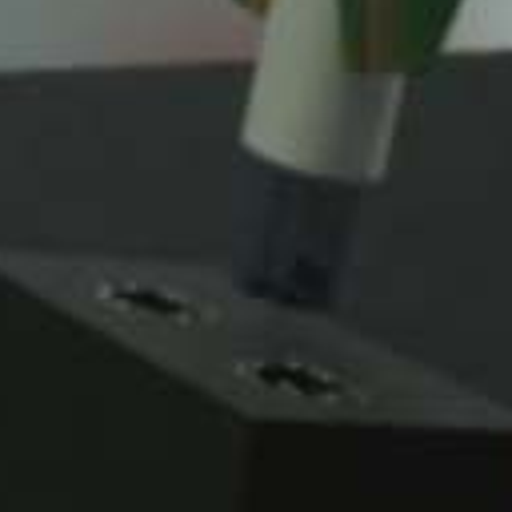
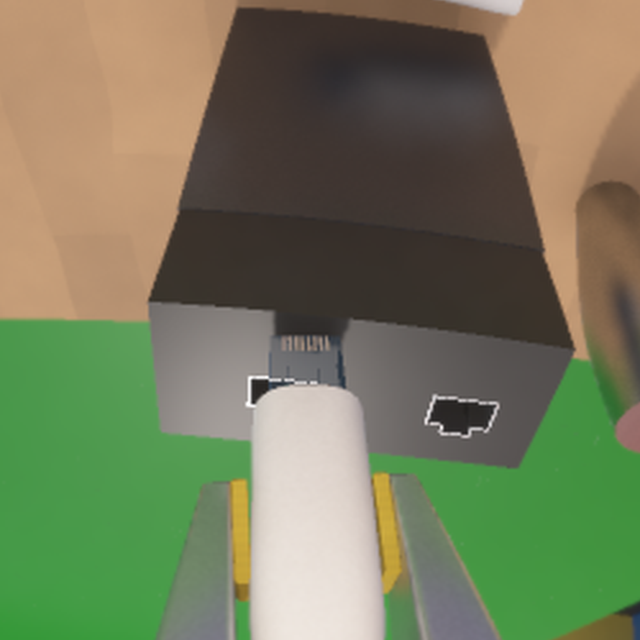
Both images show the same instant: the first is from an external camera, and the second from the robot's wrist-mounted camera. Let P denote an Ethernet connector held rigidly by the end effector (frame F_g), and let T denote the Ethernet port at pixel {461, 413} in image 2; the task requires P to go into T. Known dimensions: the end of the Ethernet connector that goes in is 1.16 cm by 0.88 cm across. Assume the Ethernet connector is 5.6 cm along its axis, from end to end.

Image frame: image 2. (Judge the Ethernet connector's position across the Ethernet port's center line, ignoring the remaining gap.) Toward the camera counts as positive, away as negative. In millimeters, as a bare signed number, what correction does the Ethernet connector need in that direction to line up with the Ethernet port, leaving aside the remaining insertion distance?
-19.5
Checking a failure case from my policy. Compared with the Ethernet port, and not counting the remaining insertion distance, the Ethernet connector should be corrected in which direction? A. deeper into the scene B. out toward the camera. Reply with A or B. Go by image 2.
A
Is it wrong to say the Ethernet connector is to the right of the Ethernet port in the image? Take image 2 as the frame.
Yes
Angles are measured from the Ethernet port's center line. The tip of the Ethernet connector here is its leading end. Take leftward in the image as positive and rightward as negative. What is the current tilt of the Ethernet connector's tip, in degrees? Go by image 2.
5°
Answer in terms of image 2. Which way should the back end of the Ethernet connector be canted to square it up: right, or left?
It should be canted left.
